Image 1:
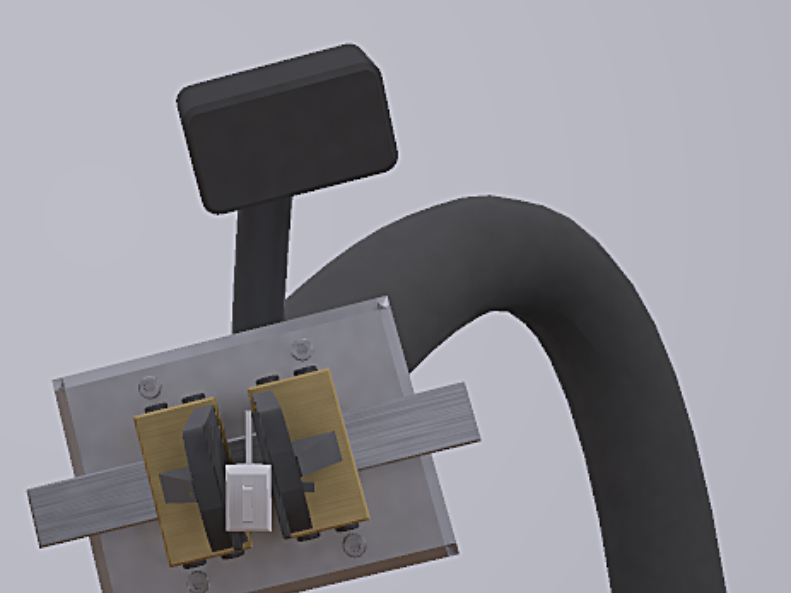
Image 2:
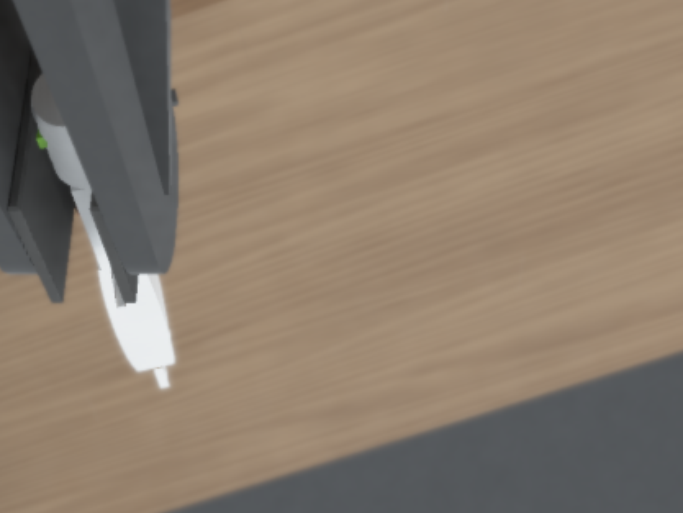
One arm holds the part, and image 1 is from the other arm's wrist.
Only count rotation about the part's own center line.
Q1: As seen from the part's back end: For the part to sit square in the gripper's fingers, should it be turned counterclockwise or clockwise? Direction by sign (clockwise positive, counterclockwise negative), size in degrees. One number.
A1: 14
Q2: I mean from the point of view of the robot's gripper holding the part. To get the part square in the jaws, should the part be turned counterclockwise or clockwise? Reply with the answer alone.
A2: clockwise
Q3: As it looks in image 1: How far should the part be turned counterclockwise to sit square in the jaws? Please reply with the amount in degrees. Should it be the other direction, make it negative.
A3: 14
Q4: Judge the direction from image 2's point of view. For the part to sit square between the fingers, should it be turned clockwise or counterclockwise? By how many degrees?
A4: clockwise, 14°
